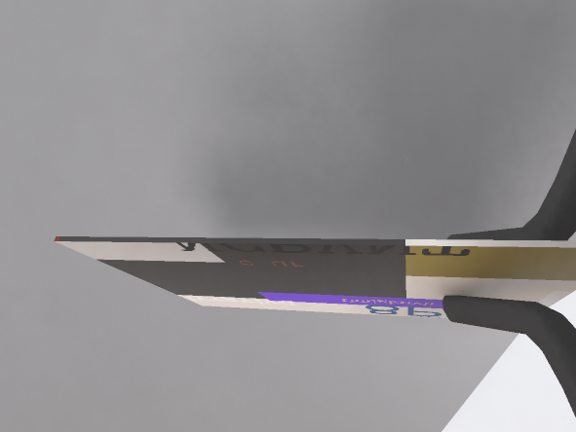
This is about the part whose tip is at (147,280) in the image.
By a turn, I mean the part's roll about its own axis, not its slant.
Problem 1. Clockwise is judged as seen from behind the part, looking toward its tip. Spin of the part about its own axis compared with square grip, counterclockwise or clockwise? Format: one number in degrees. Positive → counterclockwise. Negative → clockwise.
-15

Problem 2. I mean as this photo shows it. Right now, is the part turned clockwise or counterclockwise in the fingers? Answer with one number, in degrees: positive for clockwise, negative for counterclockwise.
15

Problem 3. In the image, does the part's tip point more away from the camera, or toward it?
away
